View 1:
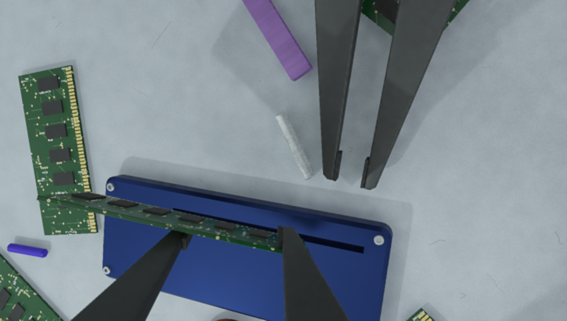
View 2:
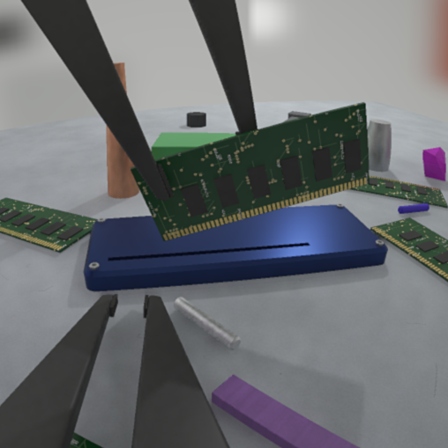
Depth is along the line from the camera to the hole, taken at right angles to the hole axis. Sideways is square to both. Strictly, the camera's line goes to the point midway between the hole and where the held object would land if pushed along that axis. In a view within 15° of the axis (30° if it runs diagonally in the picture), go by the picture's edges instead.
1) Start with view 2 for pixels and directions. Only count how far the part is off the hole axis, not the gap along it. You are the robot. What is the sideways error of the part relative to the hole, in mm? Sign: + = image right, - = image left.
+24.4 mm
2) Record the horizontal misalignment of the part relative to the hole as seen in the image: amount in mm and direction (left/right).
24.4 mm right
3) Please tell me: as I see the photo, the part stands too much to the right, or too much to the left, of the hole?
Too much to the right
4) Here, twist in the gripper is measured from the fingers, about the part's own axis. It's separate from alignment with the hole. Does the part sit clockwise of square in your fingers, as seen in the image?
Yes
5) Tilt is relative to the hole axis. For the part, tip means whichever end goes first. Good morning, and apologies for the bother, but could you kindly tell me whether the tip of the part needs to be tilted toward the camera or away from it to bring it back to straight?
Toward
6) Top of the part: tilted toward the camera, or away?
Toward
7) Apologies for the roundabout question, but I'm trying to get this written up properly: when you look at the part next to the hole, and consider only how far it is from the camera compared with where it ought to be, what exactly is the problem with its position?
It's too close to the camera
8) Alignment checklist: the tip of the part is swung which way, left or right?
right
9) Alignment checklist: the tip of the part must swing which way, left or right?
left
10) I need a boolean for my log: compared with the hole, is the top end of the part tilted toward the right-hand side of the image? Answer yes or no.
no
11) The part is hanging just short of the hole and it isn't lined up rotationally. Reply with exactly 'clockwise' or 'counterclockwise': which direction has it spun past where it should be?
clockwise
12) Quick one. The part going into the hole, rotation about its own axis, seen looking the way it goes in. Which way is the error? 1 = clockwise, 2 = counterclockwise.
1
